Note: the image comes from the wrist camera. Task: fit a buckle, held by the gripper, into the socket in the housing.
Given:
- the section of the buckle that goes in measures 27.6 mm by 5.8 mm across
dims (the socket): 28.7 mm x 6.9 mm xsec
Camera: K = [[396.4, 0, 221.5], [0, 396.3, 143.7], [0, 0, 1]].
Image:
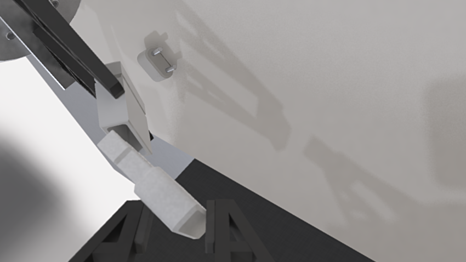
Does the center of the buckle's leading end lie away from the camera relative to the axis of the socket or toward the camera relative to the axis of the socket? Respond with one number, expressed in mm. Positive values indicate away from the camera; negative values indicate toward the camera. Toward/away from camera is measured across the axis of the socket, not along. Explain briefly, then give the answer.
Leading end at x=121, y=150, socket at x=128, y=142
Gap along the axis ≈ 14.4 mm
Pushed straight in, it lands at x=115, y=108
Its miss has a component of 35.4 px toward the camera
Scale that way ≈ 1.41 px/mm
Offset = 35.4 / 1.41 = 25.1 mm
Final answer: -25.1
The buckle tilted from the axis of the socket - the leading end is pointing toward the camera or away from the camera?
Away
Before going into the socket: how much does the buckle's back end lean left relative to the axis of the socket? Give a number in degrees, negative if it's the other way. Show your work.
Leading end at x=121, y=150
30 mm back along its center line: x=193, y=221
If it were straight, that would be at x=134, y=253
The difference has a component of 62.2 px right
At about 3.81 px/mm, that's 62.2 / 3.81 = 16.3 mm
Its back end leans asin(16.3 / 30) = 33° that way, so its leading end points left
Final answer: -33
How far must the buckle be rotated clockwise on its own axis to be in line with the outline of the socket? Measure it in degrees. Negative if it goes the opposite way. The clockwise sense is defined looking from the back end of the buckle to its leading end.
4
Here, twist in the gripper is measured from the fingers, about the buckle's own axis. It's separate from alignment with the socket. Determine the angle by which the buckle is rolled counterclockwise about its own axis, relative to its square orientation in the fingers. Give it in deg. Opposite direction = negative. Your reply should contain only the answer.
10
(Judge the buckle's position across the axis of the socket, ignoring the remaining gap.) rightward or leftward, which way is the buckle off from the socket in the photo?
leftward
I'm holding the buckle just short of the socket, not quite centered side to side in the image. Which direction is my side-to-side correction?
Rightward.
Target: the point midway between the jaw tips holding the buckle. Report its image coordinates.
x=180, y=205
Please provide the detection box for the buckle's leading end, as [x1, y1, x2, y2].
[96, 129, 141, 167]
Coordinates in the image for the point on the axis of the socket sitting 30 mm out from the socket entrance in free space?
x=140, y=222
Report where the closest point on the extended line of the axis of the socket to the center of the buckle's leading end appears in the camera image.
x=133, y=179
